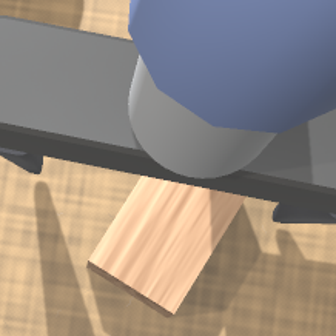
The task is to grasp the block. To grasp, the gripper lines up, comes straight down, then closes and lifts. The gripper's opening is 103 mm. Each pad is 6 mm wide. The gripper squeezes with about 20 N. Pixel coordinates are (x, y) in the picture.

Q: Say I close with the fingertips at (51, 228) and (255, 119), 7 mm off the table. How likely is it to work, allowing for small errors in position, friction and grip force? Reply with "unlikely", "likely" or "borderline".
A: unlikely
